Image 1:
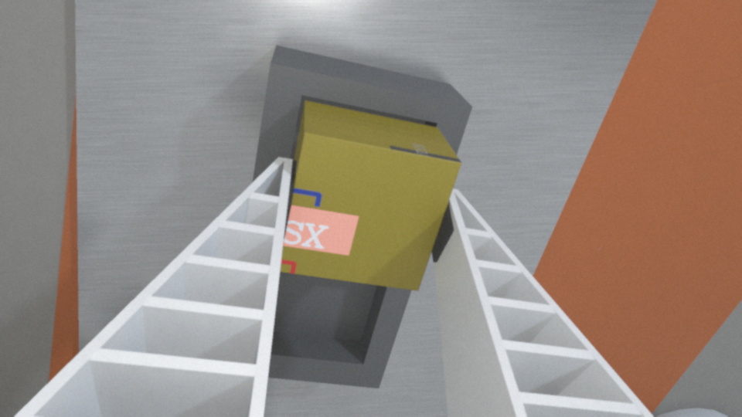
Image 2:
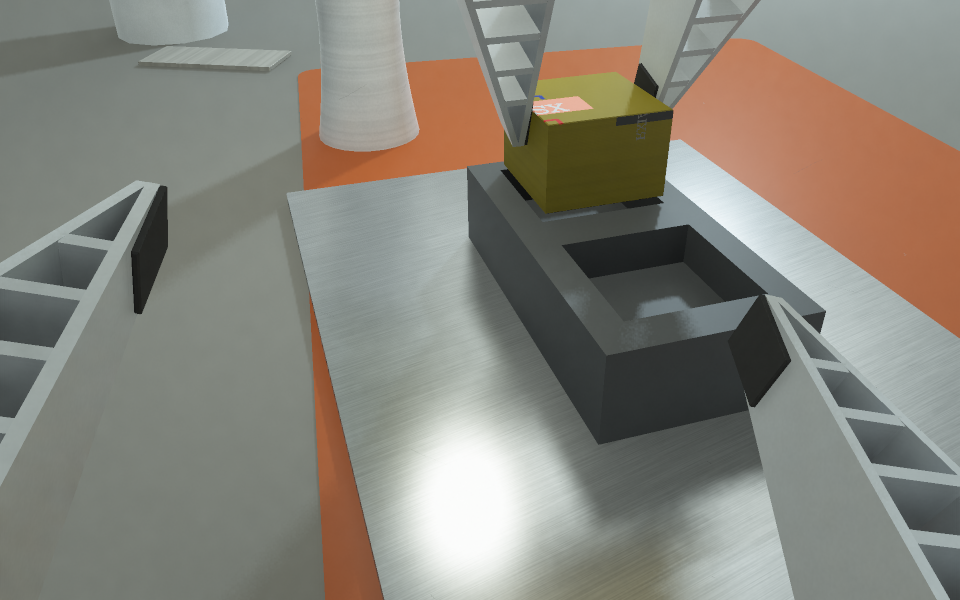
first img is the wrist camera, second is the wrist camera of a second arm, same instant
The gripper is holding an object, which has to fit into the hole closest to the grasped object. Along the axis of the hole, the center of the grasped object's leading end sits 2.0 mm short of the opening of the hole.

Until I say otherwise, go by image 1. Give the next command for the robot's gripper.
It's lined up and straight, so push it straight in.
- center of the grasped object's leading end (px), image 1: (357, 175)
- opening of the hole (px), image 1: (355, 172)
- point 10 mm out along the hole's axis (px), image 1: (358, 186)
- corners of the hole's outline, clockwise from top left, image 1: (301, 94), (437, 123), (401, 239), (279, 219)
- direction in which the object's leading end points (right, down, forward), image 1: [-0.10, -0.46, 0.88]
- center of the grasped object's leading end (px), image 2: (580, 179)
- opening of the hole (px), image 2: (578, 185)
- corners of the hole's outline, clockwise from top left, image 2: (500, 170), (609, 155), (664, 203), (542, 222)
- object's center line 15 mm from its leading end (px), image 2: (582, 135)
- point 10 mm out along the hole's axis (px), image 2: (580, 156)
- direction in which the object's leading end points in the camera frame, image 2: [0.01, 0.84, 0.54]
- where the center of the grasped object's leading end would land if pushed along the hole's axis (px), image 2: (579, 185)
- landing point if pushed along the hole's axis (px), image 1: (357, 173)
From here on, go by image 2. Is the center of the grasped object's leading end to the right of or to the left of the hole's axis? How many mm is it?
0 mm
